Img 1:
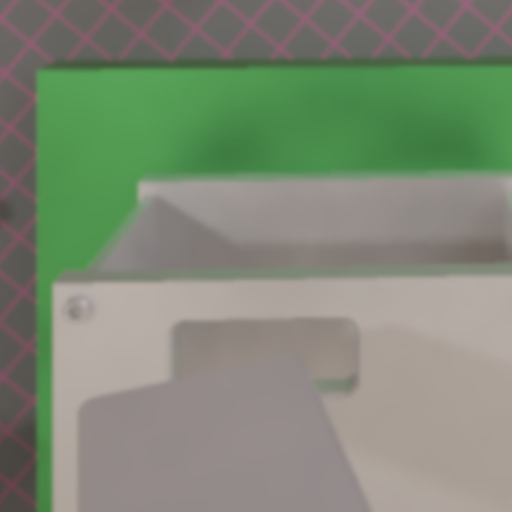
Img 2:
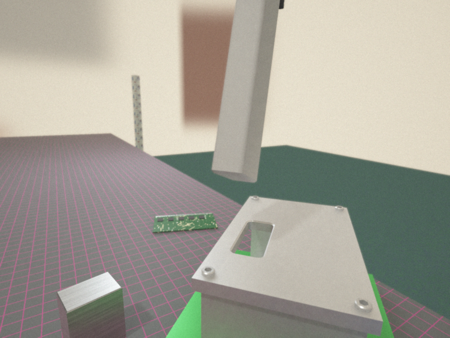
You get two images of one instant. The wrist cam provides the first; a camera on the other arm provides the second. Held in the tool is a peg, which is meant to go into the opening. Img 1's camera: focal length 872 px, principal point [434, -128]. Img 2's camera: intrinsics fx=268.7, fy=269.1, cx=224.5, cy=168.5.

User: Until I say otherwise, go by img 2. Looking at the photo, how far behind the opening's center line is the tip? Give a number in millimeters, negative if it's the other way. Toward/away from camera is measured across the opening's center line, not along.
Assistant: -4.8
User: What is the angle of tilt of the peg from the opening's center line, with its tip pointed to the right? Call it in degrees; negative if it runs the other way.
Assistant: -5
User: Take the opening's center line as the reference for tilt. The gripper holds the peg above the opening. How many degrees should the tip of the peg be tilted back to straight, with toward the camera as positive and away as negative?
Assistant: -20°
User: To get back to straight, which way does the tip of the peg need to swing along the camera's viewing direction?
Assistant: Away from the camera
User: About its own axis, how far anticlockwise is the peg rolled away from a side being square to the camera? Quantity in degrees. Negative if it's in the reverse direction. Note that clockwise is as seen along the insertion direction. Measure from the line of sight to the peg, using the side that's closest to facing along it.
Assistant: -15
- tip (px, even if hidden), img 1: [195, 413]
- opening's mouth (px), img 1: [263, 359]
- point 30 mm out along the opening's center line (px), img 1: [239, 447]
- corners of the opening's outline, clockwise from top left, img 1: [170, 324], [356, 320], [356, 394], [170, 398]
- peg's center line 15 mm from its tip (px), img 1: [206, 465]
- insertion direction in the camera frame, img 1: [-0.04, 0.00, 1.00]
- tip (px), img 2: [236, 178]
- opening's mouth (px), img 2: [254, 236]
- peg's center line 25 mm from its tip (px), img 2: [242, 132]
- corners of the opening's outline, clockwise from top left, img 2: [248, 219], [274, 223], [262, 257], [230, 251]
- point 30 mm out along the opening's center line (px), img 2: [256, 185]
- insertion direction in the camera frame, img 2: [-0.02, 0.97, 0.23]
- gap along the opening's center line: 35.0 mm
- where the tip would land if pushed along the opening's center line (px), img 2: [234, 239]
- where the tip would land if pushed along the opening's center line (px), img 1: [231, 316]
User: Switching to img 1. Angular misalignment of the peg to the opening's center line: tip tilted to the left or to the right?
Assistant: left
